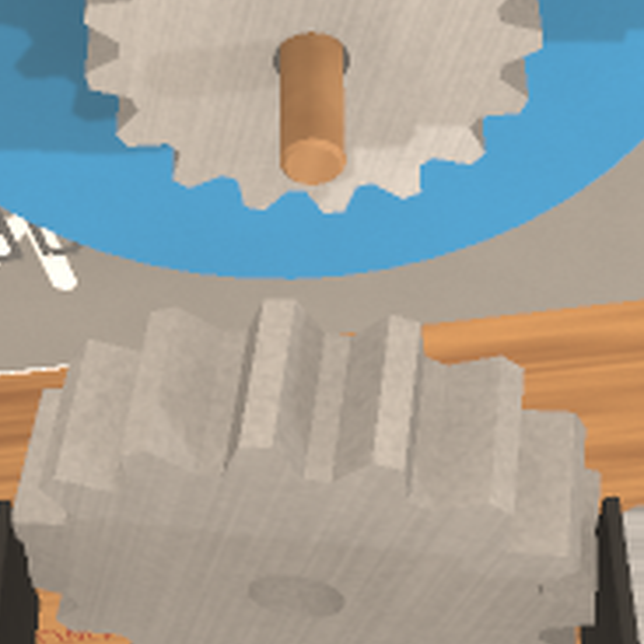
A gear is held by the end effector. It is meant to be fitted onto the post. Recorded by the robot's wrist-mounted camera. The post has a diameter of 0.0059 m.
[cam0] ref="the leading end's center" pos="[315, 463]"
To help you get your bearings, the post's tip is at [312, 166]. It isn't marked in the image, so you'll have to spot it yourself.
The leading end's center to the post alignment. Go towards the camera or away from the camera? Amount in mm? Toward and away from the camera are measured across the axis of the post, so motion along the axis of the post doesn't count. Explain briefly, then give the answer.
Leading end at [315, 463], post at [312, 166]
Gap along the axis ≈ 32.7 mm
Pushed straight on, it lands at [312, 152]
Its miss has a component of 13.7 px towards the camera
Scale that way ≈ 7.8 px/mm
Offset = 13.7 / 7.8 = 1.8 mm
Answer: 1.8 mm away

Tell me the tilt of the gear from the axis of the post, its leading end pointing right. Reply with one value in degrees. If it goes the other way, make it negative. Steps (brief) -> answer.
Leading end at [315, 463]
10 mm back along its center line: [298, 580]
If it were straight, that would be at [316, 578]
The difference has a component of 18.1 px left
At about 13.59 px/mm, that's 18.1 / 13.59 = 1.3 mm
Its back end leans asin(1.3 / 10) = 7° that way, so its leading end points right
Answer: 7

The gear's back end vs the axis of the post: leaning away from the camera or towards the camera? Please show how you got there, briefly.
Leading end at [315, 463]
10 mm back along its center line: [298, 580]
If it were straight, that would be at [316, 578]
The difference has a component of 3.4 px away from the camera
At about 6.54 px/mm, that's 3.4 / 6.54 = 0.5 mm
Its back end leans asin(0.5 / 10) = 3° that way, so its leading end points towards the camera
Answer: Away

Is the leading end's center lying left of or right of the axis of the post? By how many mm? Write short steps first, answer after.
Leading end at [315, 463], post at [312, 166]
Gap along the axis ≈ 32.7 mm
Pushed straight on, it lands at [312, 152]
Its miss has a component of 0.2 px left
Scale that way ≈ 11.24 px/mm
Offset = 0.2 / 11.24 = 0.0 mm
Answer: 0.0 mm
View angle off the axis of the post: 47°
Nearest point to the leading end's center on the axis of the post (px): [316, 476]
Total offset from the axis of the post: 1.8 mm
